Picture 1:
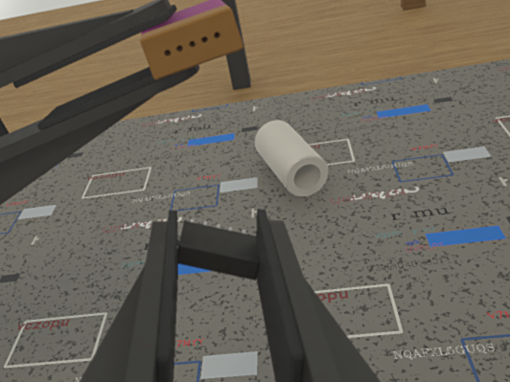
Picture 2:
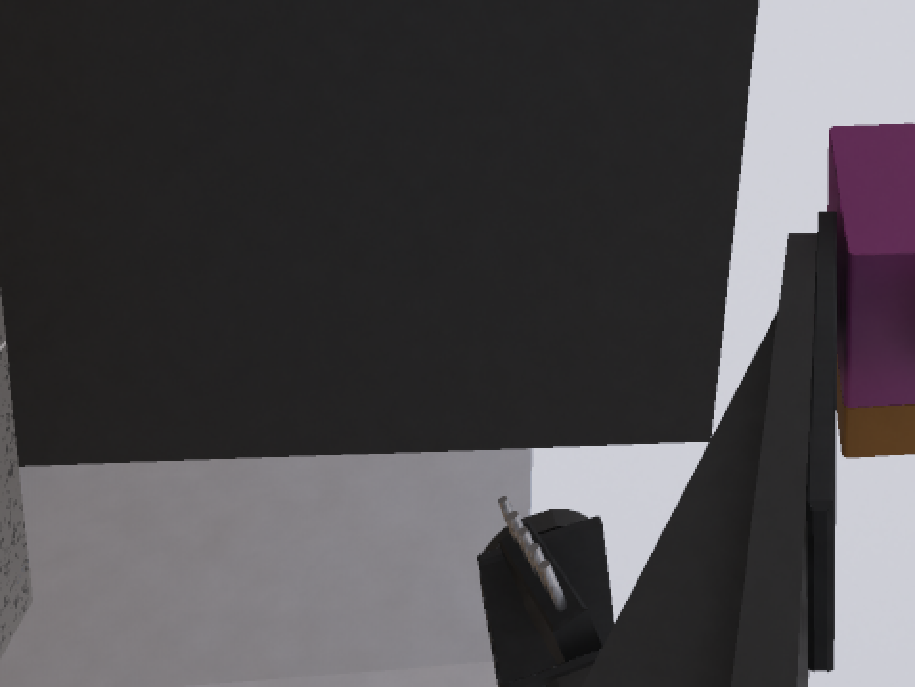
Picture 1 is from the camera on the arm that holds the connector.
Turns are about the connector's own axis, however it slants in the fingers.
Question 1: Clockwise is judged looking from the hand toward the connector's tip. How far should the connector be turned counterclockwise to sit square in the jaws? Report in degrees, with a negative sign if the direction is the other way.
12
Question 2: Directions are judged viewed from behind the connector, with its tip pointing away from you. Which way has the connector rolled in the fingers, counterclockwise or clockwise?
clockwise
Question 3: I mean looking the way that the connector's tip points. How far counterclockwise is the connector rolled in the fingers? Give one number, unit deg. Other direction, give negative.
-12
